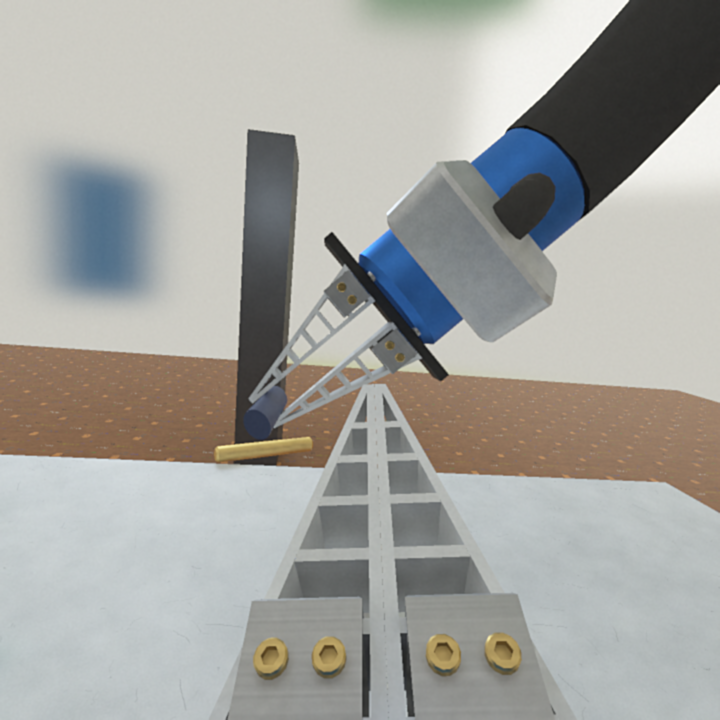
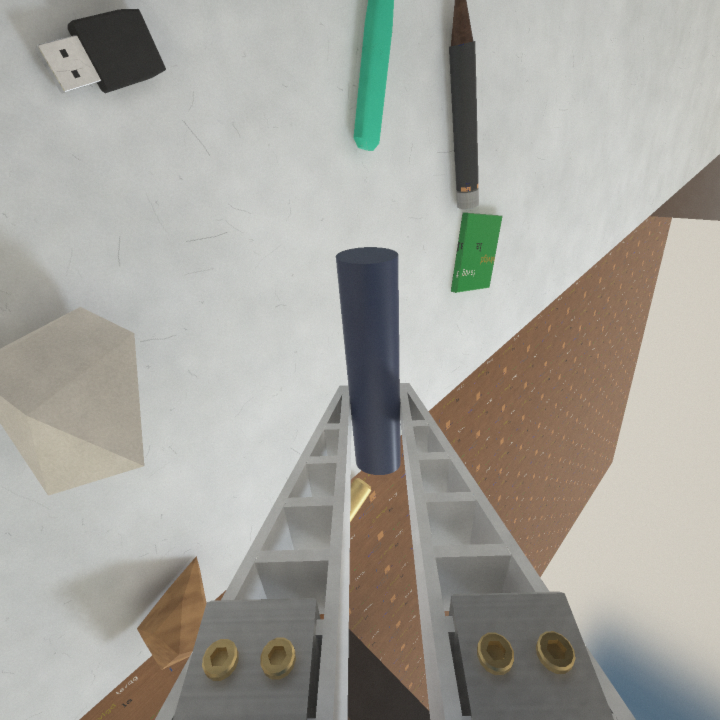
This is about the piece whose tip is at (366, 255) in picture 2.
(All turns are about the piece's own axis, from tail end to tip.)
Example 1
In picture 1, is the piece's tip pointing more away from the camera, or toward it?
Toward
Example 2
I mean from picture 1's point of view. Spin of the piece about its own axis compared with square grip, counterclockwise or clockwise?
Clockwise
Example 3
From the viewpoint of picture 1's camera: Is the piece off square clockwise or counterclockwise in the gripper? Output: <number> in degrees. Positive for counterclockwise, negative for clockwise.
-8
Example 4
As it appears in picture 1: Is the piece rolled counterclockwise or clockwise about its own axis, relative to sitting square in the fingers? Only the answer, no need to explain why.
Clockwise
